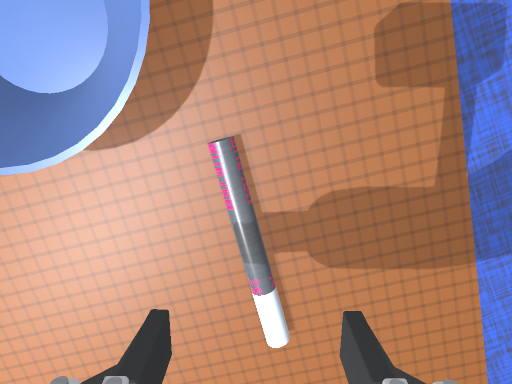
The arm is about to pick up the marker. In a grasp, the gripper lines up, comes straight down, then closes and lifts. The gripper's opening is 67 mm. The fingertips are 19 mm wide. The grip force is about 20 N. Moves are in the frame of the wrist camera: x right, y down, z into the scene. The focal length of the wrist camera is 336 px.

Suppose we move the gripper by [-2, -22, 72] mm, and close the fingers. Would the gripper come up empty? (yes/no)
yes
